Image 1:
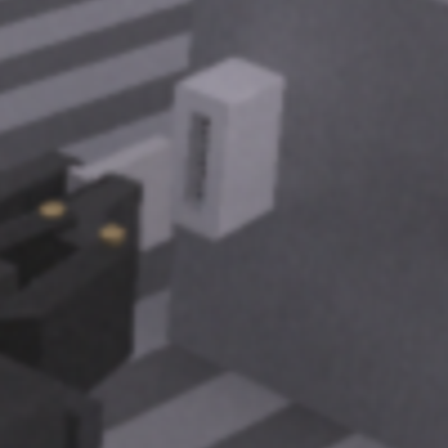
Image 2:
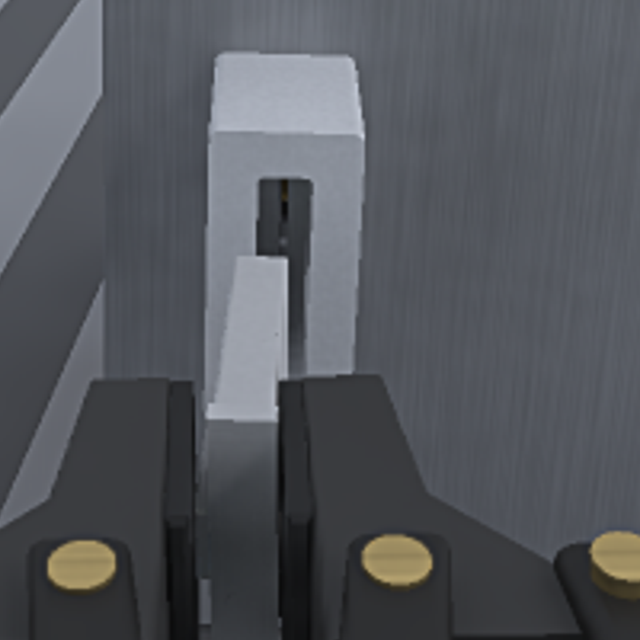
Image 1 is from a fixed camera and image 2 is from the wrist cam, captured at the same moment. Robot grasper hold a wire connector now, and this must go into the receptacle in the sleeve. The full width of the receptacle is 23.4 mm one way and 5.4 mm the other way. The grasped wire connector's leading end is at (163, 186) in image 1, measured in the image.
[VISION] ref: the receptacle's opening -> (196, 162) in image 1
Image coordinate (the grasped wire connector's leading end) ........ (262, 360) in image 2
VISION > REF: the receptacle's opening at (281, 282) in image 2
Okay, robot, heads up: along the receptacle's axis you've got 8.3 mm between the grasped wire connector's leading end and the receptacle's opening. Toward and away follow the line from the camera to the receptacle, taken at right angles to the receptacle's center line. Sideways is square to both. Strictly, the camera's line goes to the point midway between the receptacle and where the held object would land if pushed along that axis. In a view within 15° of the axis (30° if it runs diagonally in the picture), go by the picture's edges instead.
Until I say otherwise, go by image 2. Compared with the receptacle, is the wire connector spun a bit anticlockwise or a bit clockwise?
anticlockwise

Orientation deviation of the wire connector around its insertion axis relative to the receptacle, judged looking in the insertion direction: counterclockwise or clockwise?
counterclockwise
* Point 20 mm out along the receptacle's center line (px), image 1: (134, 194)
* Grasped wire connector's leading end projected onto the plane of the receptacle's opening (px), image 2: (262, 311)
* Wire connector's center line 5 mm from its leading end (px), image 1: (147, 194)
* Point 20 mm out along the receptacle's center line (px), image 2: (283, 405)
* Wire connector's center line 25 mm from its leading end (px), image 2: (243, 542)
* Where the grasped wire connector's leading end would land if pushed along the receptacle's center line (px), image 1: (189, 173)

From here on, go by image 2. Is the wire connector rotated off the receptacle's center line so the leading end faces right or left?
Right
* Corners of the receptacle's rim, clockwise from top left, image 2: (258, 176), (313, 178), (304, 382), (251, 380)
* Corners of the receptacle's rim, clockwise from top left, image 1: (190, 109), (210, 117), (202, 214), (183, 205)

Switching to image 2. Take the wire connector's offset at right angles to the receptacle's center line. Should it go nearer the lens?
Yes

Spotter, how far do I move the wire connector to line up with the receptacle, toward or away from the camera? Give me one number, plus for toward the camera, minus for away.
+3.4 mm

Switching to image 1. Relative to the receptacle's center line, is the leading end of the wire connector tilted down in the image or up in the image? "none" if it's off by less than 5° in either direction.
none
